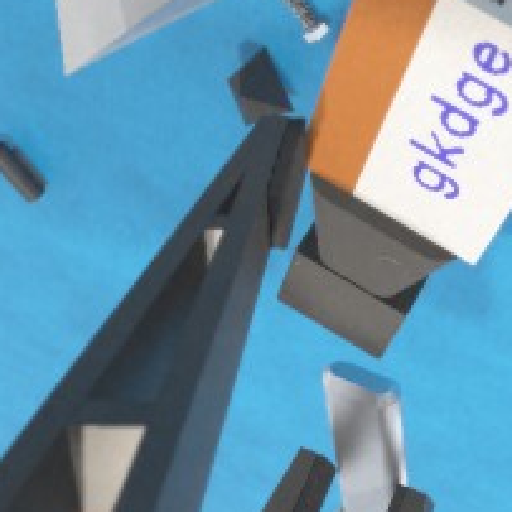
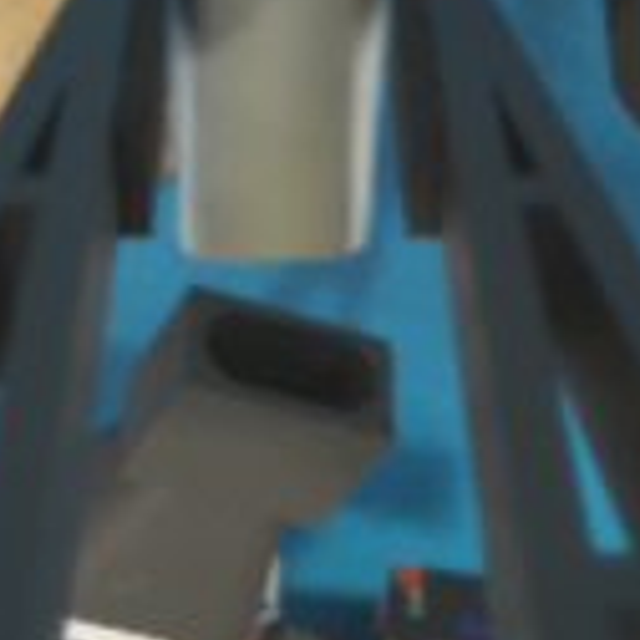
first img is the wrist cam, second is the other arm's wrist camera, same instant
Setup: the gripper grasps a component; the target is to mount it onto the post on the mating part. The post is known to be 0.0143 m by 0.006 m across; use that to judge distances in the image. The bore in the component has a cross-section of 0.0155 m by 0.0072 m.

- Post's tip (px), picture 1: (360, 377)
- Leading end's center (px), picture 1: (342, 305)
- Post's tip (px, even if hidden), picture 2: (272, 238)
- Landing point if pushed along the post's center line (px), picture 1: (351, 373)
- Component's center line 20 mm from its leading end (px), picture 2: (197, 483)
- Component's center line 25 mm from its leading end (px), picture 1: (386, 216)

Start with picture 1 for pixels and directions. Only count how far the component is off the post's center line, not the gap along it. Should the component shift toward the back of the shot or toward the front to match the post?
Toward the front

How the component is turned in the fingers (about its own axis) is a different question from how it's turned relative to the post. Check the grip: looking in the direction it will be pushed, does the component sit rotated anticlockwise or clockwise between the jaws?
It sits rotated clockwise between the jaws.

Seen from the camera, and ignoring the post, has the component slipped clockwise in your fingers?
Yes
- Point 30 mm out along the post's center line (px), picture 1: (344, 248)
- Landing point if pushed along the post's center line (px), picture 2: (297, 236)
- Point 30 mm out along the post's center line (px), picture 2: (266, 449)

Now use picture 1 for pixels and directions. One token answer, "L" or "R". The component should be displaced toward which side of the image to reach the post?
R

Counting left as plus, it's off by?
1.5 mm

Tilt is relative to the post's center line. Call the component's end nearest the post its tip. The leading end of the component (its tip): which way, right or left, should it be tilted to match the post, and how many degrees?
Right, 18°

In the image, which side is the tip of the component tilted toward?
Left

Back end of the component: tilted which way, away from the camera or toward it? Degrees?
Toward the camera, 15°

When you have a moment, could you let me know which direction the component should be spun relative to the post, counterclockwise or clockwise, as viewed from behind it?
Clockwise

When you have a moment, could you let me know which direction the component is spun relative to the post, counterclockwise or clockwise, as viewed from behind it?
Counterclockwise
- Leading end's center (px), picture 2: (292, 360)
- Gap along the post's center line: 16.6 mm
